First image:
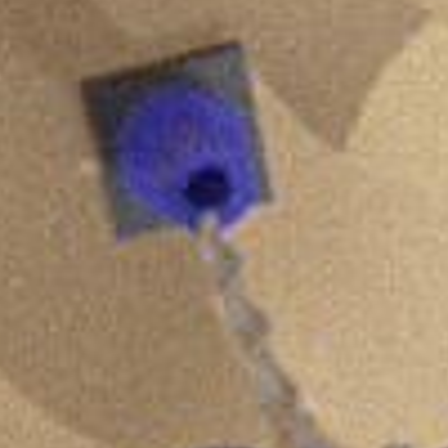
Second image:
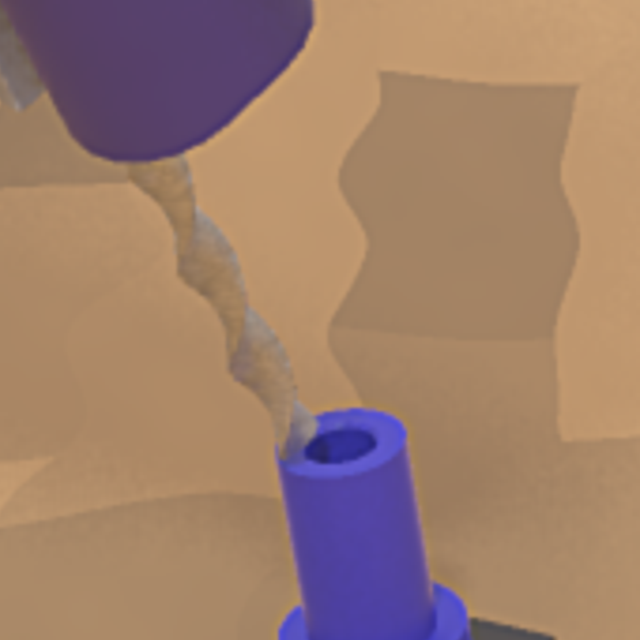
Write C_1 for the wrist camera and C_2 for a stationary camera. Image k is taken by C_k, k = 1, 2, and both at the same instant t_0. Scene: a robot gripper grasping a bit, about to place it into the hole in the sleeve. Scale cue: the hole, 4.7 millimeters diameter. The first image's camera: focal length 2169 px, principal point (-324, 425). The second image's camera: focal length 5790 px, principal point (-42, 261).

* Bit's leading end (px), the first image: (207, 227)
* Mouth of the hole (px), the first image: (209, 190)
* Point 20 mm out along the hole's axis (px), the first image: (248, 247)
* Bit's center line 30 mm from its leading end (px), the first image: (294, 428)
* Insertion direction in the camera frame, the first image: [0.06, -0.35, 0.93]
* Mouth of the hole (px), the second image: (340, 442)
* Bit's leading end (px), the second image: (297, 439)
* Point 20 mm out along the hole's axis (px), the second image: (293, 174)
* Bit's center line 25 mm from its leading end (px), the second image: (167, 187)
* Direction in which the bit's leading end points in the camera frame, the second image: [0.36, 0.65, 0.67]
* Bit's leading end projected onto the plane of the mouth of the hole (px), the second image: (301, 462)
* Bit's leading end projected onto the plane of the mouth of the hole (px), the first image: (204, 222)

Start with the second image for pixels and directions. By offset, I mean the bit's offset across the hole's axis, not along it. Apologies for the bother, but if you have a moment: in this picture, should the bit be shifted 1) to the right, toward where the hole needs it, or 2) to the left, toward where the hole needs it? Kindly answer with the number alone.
1

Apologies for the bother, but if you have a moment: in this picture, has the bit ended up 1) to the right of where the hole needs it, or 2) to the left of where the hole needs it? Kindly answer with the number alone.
2

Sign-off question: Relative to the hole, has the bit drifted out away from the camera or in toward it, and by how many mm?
In toward the camera, 1.7 mm

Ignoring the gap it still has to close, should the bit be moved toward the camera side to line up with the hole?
No

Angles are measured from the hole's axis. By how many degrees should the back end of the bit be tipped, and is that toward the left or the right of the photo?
12°, toward the right.

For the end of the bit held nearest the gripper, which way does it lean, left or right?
left

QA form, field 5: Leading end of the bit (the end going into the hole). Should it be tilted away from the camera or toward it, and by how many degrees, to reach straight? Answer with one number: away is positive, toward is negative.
-17°

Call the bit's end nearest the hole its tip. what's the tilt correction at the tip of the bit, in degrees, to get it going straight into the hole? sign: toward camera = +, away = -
+17°
